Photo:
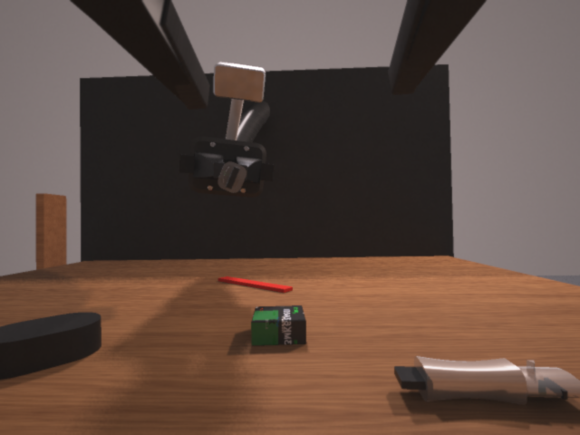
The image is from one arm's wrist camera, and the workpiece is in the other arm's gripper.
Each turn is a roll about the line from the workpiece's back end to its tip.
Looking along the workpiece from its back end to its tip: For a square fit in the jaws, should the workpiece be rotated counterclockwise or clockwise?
clockwise
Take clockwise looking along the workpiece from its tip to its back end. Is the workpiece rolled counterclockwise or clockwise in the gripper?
clockwise
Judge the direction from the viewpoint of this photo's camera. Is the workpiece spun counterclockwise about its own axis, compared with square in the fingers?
no
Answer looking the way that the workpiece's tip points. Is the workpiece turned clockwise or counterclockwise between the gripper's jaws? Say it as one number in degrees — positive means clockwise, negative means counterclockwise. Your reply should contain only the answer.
-18
